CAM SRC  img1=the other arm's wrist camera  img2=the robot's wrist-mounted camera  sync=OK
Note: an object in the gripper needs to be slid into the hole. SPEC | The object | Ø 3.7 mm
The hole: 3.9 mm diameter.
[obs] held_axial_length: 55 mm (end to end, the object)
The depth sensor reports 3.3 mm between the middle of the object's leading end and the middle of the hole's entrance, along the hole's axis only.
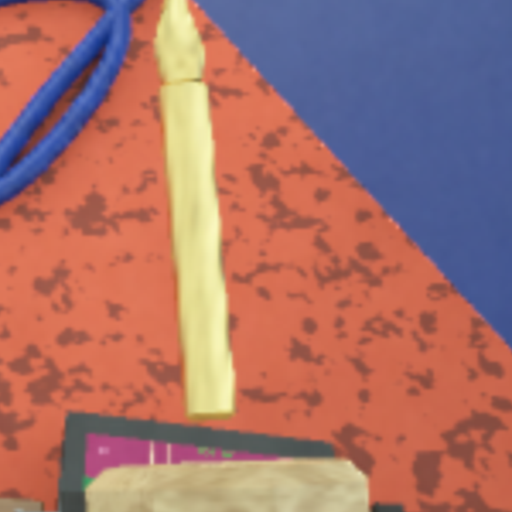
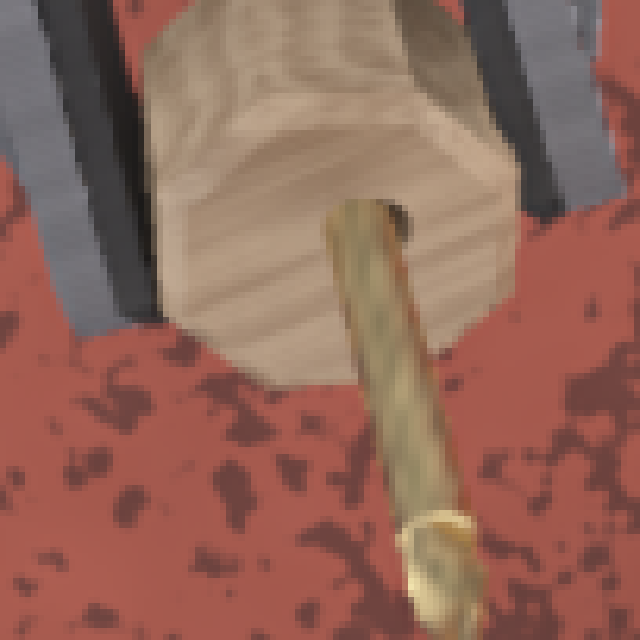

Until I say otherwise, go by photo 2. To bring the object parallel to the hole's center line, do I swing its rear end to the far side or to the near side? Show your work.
Leading end at [356, 222]
20 mm back along its center line: [422, 475]
If it were straight, that would be at [411, 459]
The difference has a component of 18.3 px to the far side
At about 16.41 px/mm, that's 18.3 / 16.41 = 1.1 mm
Its rear end leans asin(1.1 / 20) = 3° that way, so its leading end points to the near side
Answer: Near side
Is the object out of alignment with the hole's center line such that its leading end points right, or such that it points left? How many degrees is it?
Left, 1°
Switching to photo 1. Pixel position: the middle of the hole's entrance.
[197, 466]
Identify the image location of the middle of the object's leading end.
[210, 419]
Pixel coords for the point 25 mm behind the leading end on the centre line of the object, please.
[182, 81]
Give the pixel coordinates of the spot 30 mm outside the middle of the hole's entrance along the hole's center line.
[171, 65]
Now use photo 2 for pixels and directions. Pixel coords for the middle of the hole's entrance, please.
[376, 229]
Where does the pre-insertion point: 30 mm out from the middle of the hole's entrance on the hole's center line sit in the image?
[465, 599]
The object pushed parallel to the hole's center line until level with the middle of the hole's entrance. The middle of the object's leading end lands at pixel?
[349, 187]
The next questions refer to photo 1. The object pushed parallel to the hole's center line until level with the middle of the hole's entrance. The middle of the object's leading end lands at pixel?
[213, 466]
